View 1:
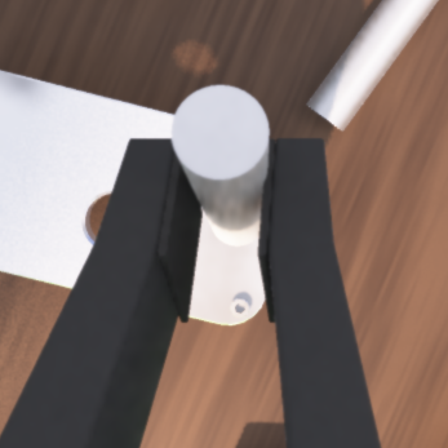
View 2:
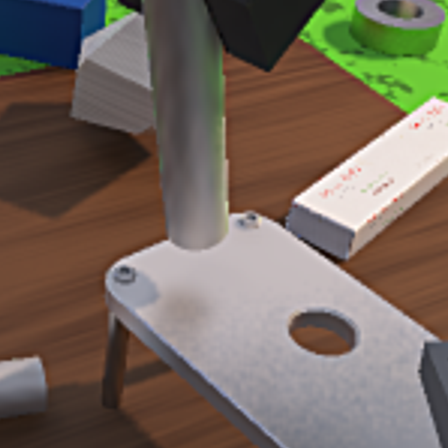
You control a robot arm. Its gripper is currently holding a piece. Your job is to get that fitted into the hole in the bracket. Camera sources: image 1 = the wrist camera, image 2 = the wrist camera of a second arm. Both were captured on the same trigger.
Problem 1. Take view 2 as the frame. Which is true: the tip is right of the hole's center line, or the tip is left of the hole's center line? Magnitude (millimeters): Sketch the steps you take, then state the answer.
Tip at (197, 228), hole at (323, 330)
Gap along the axis ≈ 10.5 mm
Pushed straight in, it lands at (190, 267)
Its miss has a component of 143.1 px left
Scale that way ≈ 4.84 px/mm
Offset = 143.1 / 4.84 = 29.6 mm
=> left, 29.6 mm
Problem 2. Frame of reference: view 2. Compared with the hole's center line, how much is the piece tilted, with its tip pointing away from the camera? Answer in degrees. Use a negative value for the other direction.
11
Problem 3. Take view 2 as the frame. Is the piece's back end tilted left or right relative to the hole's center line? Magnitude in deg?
left, 9 degrees
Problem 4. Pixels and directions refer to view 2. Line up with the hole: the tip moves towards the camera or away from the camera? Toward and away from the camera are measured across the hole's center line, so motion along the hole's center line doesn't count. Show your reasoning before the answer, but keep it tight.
View 2: tip at (197, 228), hole at (323, 330)
View 1: tip at (237, 218), hole at (112, 221)
Let g be the gap along the axis, d the offset away from view 2's camera, and s the offset to the right in view 2
s ≈ -29.6 mm
In view 2 it looks 13.5 mm out along the axis: 0.77 g + 0.64 d + 0.06 s = 13.5
In view 1 it looks 11.5 mm across the axis (down is positive): 1.0 d = 11.5
Solving: g = 10.3 mm, d = 11.5 mm
=> towards
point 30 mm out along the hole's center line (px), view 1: (79, 236)
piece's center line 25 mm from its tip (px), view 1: (234, 203)
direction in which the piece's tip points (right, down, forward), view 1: [-0.11, 0.19, 0.98]
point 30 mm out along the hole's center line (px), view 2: (360, 208)
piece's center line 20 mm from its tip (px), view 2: (192, 154)
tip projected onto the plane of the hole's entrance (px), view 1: (241, 214)
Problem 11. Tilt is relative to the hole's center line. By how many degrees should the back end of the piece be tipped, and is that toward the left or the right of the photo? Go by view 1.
4°, toward the left.
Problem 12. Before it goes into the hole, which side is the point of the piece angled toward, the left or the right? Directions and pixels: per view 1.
It's angled toward the left.
